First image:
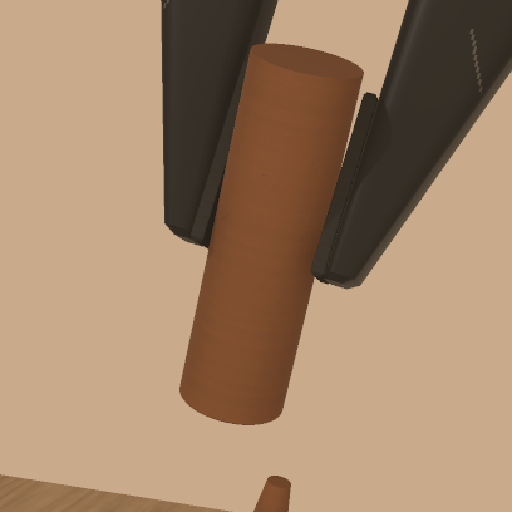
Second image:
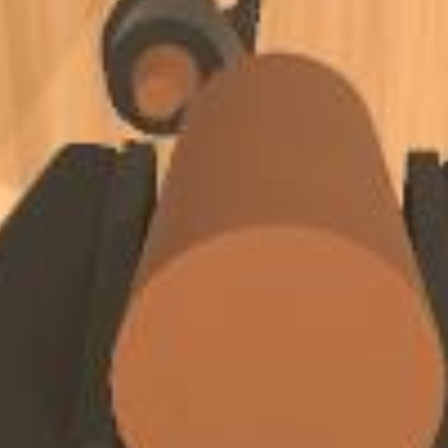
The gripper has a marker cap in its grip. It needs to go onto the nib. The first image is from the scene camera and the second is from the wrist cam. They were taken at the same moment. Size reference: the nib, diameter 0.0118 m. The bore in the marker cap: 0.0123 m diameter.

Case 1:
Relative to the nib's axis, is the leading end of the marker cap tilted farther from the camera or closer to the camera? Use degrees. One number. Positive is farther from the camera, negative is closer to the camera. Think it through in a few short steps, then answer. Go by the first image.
If it were straight, the marker cap would be seen about 66° from end-on
It's seen about 64° from end-on
Its rear end leans 66 - 64 = 2° closer to the camera, so its leading end points farther from the camera
Answer: 2
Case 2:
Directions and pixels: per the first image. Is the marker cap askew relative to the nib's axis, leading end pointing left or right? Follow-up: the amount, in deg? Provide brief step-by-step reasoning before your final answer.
Leading end at (230, 400)
50 mm back along its center line: (305, 69)
If it were straight, that would be at (310, 68)
The difference has a component of 5.0 px left
At about 7.51 px/mm, that's 5.0 / 7.51 = 0.7 mm
Its rear end leans asin(0.7 / 50) = 1° that way, so its leading end points right
Answer: right, 1°
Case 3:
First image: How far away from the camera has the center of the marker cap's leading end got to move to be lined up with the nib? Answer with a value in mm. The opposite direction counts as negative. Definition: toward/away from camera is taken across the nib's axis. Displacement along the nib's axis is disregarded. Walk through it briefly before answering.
The first image: leading end at (230, 400), nib at (279, 481)
The second image: leading end at (277, 150), nib at (157, 98)
Let g be the gap along the axis, d the offset away from the first image's camera, and s the offset to the right in the first image
s ≈ -9.7 mm
In the first image it looks 9.5 mm out along the axis: 0.89 g + 0.45 d + 0.01 s = 9.5
In the second image it looks 0.2 mm out along the axis: 0.22 g + 0.86 d + 0.46 s = 0.2
Solving: g = 9.2 mm, d = 3.1 mm
Answer: -3.1
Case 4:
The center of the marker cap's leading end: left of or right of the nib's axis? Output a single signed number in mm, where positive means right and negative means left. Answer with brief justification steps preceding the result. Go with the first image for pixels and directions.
Leading end at (230, 400), nib at (279, 481)
Gap along the axis ≈ 9.3 mm
Pushed straight on, it lands at (217, 456)
Its miss has a component of 66.4 px left
Scale that way ≈ 6.85 px/mm
Offset = 66.4 / 6.85 = 9.7 mm
Answer: -9.7
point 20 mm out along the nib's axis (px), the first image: (311, 358)
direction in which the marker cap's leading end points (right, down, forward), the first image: [-0.19, 0.91, 0.38]
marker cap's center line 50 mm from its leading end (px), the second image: (278, 378)
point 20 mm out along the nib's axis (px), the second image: (133, 158)
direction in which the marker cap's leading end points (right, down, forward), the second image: [-0.08, -0.23, 0.97]
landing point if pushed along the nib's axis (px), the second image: (278, 123)
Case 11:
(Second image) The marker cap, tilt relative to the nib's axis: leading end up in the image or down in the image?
down
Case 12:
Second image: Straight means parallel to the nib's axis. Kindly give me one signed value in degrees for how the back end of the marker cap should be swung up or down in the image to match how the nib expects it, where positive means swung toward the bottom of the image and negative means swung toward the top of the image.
+2°
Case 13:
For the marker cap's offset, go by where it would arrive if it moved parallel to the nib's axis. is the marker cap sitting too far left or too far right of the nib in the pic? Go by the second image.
too far right
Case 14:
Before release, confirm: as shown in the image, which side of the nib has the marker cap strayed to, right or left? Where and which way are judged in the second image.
Right
